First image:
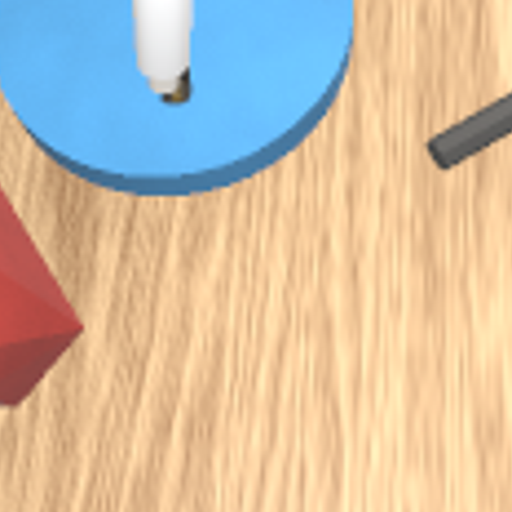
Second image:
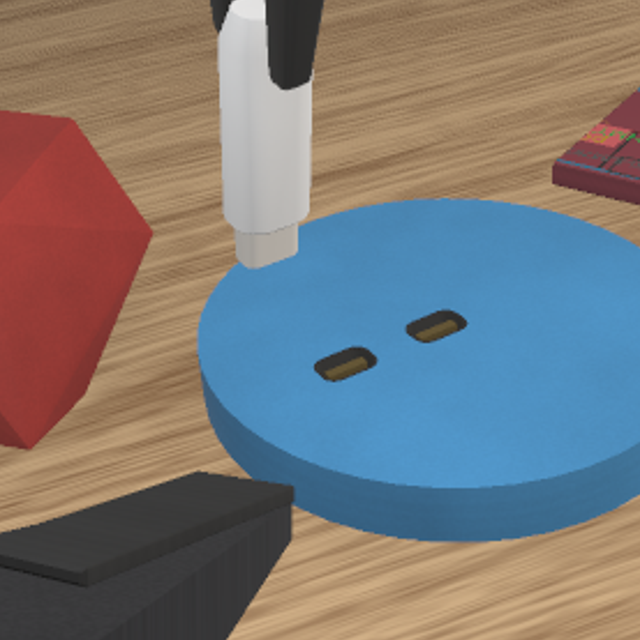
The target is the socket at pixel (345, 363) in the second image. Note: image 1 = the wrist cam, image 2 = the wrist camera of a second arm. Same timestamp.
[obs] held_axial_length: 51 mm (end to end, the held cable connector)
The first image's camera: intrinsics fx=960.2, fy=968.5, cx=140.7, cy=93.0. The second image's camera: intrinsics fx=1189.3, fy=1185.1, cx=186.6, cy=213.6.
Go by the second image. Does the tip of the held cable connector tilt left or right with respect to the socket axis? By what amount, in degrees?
left, 5 deg
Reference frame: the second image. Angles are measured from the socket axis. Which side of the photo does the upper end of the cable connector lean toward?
The right.
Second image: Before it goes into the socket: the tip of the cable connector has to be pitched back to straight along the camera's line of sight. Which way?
Toward the lens
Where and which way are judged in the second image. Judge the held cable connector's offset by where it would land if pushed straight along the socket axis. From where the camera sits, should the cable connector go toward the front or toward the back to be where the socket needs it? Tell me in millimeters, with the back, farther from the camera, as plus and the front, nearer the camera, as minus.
+9.3 mm
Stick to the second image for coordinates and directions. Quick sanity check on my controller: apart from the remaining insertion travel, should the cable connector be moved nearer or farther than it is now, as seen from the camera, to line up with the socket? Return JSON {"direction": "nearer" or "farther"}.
{"direction": "farther"}
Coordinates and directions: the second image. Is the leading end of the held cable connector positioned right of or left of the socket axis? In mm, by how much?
left, 13.4 mm
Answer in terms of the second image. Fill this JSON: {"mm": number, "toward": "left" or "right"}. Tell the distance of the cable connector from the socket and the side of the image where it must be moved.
{"mm": 13.4, "toward": "right"}
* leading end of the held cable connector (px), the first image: (163,72)
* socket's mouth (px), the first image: (175,83)
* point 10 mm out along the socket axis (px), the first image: (169,65)
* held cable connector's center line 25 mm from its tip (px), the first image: (162,10)
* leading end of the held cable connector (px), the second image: (266,252)
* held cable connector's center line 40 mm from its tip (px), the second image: (265,63)
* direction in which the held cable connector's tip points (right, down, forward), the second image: [0.04, 0.80, 0.60]
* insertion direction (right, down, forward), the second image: [0.12, 0.87, 0.49]
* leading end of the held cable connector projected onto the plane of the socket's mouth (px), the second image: (281,396)
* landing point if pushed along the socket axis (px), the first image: (183,136)
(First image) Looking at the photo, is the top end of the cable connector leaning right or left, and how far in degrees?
Right, 8°
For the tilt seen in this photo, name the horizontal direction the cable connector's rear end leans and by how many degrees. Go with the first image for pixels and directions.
Right, 8°
